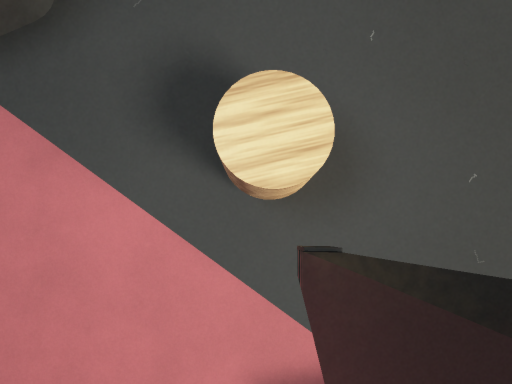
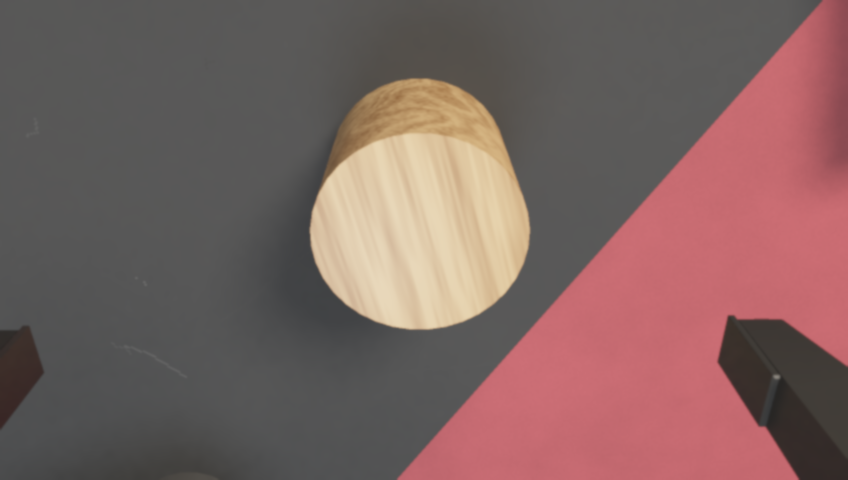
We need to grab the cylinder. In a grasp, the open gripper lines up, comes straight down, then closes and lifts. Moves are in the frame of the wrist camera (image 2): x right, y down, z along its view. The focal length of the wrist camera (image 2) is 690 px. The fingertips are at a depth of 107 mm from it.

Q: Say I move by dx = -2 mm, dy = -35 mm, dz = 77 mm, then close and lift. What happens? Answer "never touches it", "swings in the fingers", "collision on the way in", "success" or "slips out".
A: success

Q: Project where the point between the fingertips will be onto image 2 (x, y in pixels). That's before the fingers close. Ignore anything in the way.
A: [391, 168]
